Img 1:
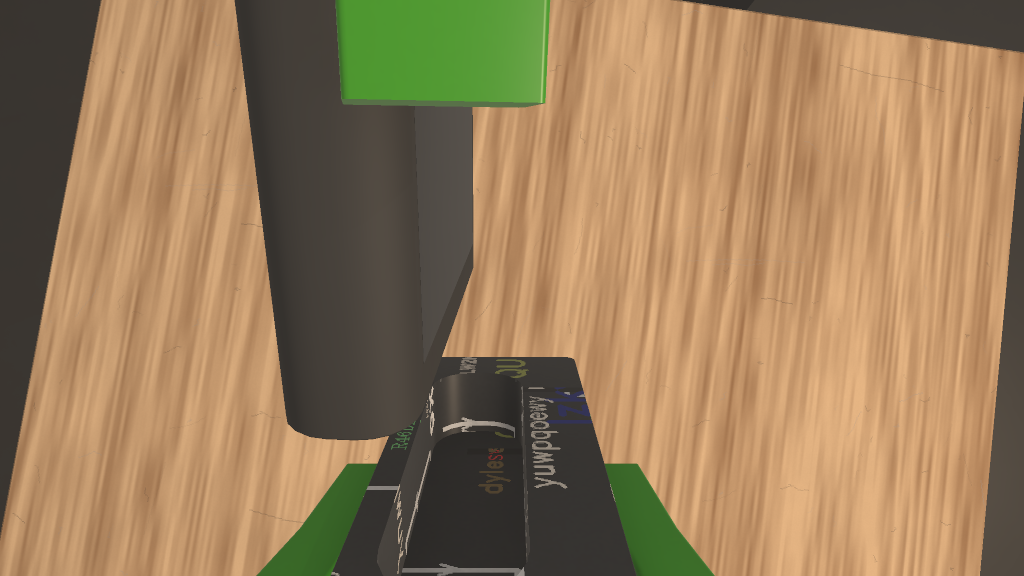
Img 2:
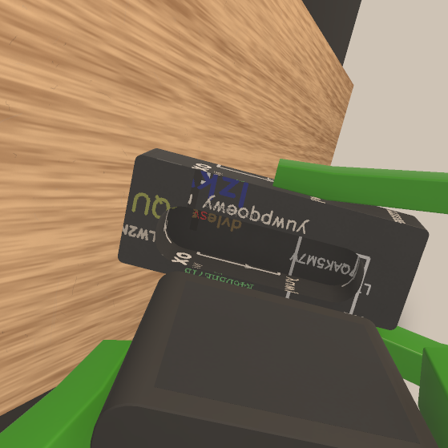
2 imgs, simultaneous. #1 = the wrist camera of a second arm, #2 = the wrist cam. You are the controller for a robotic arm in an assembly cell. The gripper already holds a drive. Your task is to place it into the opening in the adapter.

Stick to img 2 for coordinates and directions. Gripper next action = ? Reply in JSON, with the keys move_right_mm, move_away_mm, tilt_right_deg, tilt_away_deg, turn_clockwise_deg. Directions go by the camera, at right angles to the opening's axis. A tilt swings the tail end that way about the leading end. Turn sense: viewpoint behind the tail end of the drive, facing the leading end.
{"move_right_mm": -5.7, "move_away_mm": -8.5, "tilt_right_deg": -6, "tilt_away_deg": 0, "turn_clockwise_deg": -3}
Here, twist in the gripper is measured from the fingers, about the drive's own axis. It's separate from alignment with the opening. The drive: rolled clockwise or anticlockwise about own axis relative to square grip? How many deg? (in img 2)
clockwise, 16.6°
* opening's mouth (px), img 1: (468,448)
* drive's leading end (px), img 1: (406,319)
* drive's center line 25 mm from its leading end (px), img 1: (398,141)
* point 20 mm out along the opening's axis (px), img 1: (466,330)
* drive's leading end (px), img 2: (268,318)
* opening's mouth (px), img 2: (260,255)
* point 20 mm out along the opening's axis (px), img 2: (254,280)
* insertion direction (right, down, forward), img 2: [0.02, -0.26, 0.97]
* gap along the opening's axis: 23.7 mm
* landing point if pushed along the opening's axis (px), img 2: (273,283)
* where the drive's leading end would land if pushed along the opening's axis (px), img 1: (412,468)
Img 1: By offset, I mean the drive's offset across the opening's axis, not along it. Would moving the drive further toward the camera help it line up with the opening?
No
